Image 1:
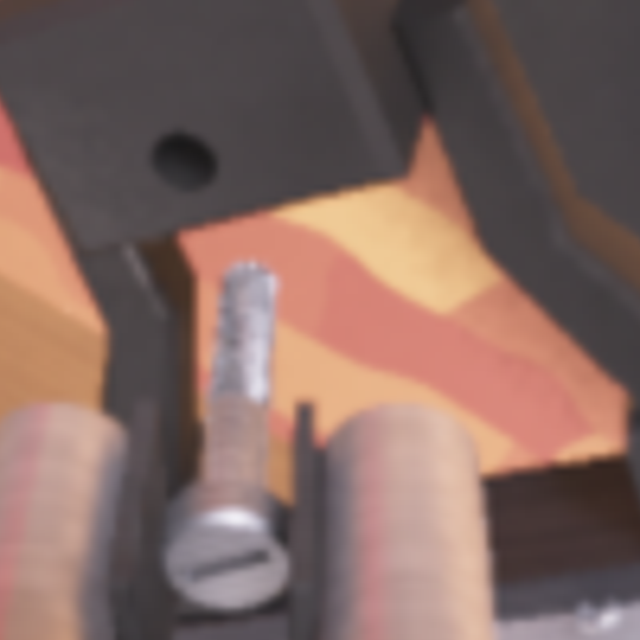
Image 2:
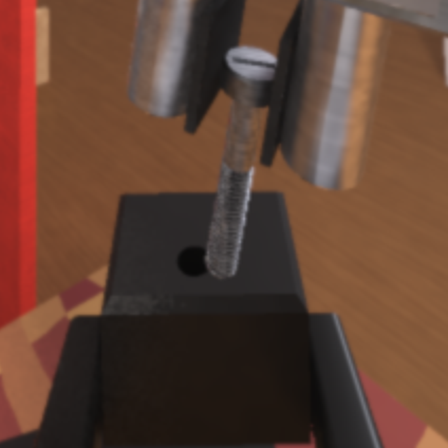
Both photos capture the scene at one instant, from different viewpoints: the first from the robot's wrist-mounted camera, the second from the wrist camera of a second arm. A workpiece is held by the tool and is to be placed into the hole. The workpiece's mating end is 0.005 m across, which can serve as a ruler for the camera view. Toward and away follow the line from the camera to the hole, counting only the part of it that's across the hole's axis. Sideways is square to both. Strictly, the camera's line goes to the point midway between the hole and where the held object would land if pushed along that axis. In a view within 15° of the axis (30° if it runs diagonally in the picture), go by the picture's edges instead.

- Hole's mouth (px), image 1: x=184, y=162
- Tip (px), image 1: x=248, y=283
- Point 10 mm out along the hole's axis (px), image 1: x=153, y=224
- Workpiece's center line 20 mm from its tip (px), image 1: x=236, y=437
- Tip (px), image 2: x=221, y=264
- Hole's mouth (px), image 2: x=194, y=260
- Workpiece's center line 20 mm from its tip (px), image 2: x=240, y=145
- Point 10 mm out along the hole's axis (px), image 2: x=193, y=204
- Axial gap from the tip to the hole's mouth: 7.6 mm
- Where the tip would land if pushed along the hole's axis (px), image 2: x=222, y=311
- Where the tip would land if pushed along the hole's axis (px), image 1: x=267, y=234
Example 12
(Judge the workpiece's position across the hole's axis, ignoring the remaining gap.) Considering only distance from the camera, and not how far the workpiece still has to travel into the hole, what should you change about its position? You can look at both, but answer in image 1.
Move it closer to the camera
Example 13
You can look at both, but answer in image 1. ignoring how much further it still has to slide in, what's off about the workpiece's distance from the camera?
it's too far
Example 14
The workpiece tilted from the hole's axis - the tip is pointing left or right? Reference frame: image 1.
Left
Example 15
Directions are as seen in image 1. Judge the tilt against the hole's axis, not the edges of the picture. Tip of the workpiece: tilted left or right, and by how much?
Left by 9.3°
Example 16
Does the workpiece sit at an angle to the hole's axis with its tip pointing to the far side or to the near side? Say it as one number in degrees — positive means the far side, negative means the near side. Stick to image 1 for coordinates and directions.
4.4
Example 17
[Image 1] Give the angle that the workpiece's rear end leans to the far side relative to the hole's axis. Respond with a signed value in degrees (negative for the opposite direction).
-4.4
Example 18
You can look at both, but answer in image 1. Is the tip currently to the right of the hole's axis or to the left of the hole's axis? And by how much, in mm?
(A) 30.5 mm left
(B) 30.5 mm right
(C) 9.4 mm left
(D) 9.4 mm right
D
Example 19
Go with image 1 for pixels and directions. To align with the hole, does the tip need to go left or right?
Left
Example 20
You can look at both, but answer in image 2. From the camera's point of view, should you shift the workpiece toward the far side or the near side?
The far side
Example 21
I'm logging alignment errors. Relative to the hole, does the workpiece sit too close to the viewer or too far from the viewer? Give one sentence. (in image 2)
It sits too close to the viewer.
